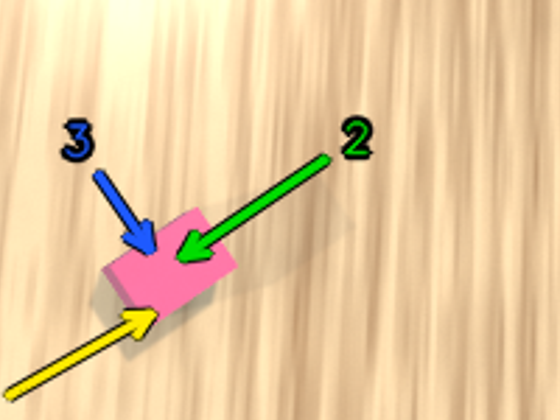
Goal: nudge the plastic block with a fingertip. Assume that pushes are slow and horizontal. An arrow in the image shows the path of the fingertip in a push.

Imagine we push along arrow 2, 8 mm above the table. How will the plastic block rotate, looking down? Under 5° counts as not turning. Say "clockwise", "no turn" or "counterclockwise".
no turn
